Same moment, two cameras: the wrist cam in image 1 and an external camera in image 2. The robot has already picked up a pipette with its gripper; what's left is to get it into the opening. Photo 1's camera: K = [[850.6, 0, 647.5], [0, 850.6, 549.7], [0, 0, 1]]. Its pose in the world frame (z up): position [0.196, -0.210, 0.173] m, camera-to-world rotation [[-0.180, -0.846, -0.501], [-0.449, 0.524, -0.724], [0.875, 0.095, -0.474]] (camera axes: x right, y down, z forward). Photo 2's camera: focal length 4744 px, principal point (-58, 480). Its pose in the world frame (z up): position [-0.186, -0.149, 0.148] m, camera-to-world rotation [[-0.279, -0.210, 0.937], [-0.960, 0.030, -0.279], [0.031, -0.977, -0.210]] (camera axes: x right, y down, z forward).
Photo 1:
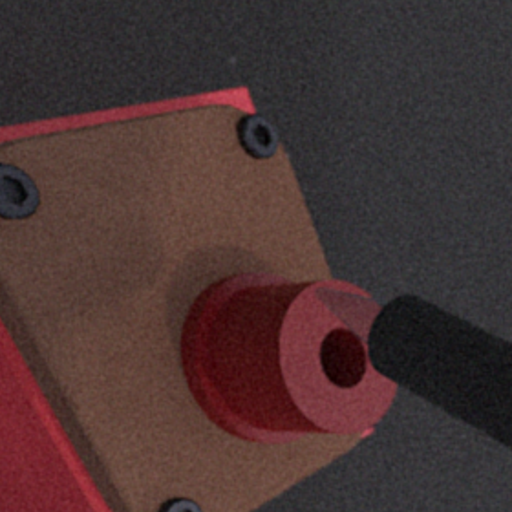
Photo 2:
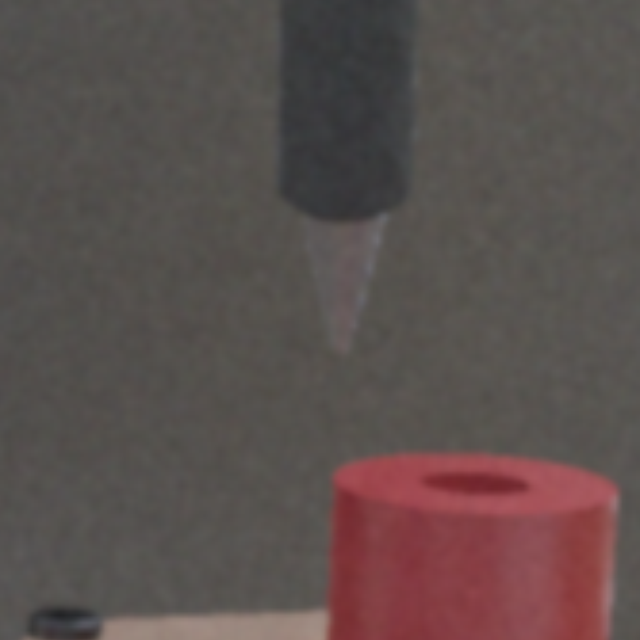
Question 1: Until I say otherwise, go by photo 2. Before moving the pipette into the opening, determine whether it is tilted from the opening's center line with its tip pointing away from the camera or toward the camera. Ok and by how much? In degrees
Away, 23°
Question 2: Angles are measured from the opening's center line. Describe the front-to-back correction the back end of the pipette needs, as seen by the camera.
Leaning away from the camera
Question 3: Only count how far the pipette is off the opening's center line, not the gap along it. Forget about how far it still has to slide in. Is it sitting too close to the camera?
No
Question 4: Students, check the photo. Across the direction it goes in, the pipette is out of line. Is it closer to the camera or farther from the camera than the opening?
Farther
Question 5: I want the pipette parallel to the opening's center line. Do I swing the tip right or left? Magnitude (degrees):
Left, 1°
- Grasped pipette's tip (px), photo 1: (319, 292)
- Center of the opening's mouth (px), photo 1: (343, 358)
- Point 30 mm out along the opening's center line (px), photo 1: (499, 355)
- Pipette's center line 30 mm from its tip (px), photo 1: (481, 379)
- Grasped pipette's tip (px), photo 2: (340, 349)
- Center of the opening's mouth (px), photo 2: (475, 483)
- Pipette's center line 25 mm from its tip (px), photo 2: (347, 88)
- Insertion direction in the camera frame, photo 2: [-0.03, 0.98, 0.21]
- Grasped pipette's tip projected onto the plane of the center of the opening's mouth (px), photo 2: (334, 456)
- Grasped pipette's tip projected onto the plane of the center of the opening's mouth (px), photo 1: (274, 295)
